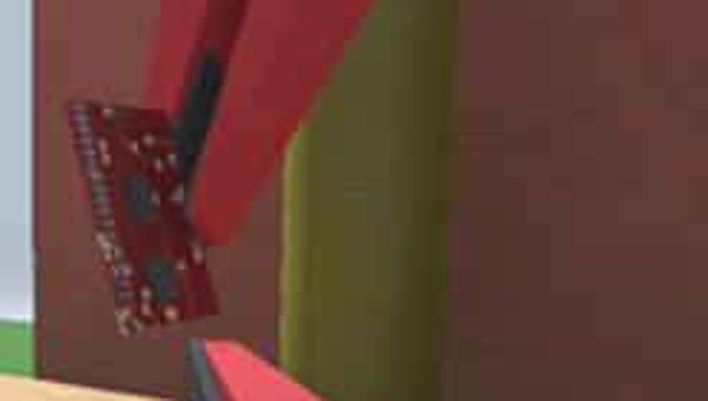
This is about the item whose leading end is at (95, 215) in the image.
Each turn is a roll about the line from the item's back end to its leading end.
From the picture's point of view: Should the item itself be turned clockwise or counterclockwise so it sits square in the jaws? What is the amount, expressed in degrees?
18 degrees clockwise

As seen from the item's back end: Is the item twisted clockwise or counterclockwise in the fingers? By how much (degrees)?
18 degrees clockwise

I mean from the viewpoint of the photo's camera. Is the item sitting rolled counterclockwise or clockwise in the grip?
Counterclockwise
